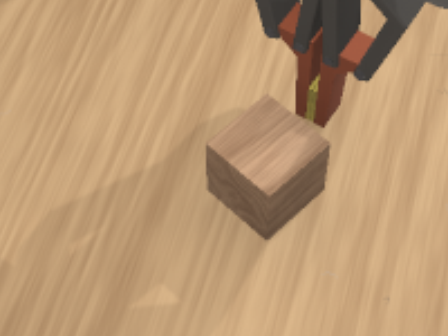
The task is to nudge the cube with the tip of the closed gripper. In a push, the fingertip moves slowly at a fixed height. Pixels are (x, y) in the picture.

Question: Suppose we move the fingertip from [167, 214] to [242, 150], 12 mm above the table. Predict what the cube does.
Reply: It slides, and turns clockwise by about 45° (seen from above).
